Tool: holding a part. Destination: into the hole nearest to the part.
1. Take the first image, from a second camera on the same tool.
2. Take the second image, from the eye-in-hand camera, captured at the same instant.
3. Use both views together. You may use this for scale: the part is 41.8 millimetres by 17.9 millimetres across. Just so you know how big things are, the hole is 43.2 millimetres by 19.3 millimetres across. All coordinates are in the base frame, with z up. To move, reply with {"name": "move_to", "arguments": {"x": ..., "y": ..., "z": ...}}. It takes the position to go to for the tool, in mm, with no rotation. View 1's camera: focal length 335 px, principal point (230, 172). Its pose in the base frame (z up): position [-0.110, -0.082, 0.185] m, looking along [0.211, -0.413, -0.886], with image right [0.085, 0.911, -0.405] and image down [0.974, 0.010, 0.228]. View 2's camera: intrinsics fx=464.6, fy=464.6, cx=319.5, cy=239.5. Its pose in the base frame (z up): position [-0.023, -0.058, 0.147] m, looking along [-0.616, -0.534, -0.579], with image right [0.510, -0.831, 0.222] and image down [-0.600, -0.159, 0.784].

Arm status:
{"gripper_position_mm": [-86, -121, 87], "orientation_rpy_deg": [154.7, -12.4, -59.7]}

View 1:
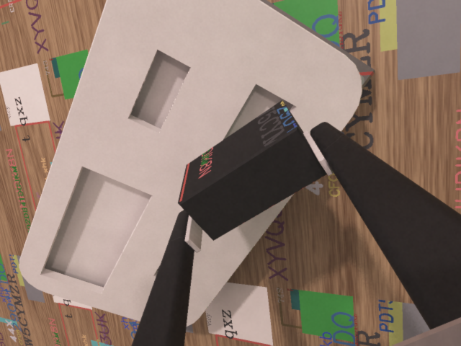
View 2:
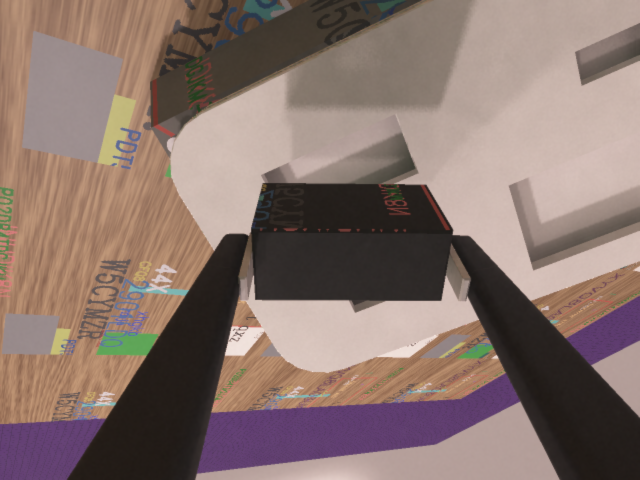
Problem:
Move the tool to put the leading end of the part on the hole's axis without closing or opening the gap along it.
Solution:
{"name": "move_to", "arguments": {"x": -82, "y": -119, "z": 85}}
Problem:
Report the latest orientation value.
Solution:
[154.7, -12.4, -59.7]
